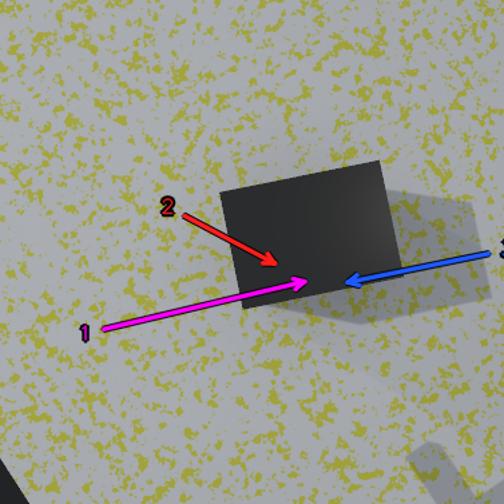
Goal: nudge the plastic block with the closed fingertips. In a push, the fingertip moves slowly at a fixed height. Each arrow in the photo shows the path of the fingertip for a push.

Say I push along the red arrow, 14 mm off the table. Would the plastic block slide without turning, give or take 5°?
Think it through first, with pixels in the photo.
The push goes from (184, 215) to (274, 263).
In the photo, it goes mostly right.
The center of mass is at (307, 239).
The push's line passes below the center of mass.
Pushing right, below the center of mass, turns it counterclockwise.
Answer: No.
